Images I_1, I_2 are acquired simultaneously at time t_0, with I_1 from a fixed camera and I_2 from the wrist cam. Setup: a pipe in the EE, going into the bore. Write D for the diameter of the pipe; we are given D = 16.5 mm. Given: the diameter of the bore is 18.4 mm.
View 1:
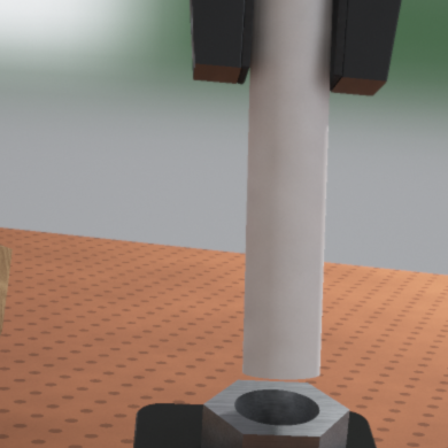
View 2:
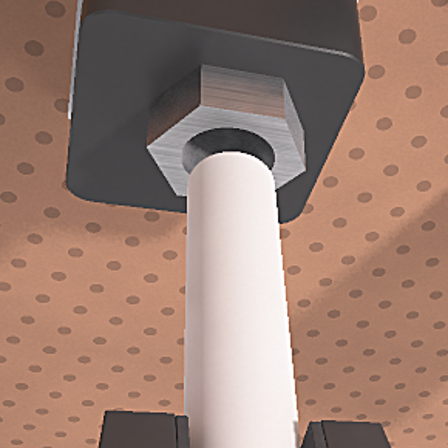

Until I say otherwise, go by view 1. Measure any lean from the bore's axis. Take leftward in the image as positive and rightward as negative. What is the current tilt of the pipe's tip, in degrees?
-3°

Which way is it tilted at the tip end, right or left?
right

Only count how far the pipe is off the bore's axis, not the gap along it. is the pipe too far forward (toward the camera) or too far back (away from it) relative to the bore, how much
too far back, 0.9 mm

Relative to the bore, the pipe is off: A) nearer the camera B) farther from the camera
B

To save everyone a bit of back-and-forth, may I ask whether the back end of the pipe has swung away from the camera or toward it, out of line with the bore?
Away

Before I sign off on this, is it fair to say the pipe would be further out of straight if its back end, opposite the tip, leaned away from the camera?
Yes

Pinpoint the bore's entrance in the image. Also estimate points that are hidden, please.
(277,406)

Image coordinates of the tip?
(281,373)

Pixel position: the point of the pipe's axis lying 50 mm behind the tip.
(288,135)

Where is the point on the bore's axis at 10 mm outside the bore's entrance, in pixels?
(280,364)

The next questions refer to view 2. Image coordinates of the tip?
(231,187)

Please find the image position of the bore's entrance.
(228,159)

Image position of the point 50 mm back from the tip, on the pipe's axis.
(239,394)

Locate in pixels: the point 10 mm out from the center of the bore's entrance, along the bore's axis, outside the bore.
(228,199)

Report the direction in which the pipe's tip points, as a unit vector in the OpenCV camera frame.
[-0.11, -0.69, 0.72]

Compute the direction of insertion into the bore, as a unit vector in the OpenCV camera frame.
[-0.06, -0.84, 0.53]

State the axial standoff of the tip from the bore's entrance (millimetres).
7.6 mm

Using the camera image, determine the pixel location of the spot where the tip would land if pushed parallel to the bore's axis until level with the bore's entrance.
(231,156)

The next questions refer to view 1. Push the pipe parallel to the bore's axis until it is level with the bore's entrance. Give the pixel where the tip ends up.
(278,405)

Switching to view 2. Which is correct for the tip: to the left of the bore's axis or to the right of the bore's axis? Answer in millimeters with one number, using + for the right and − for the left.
0.6
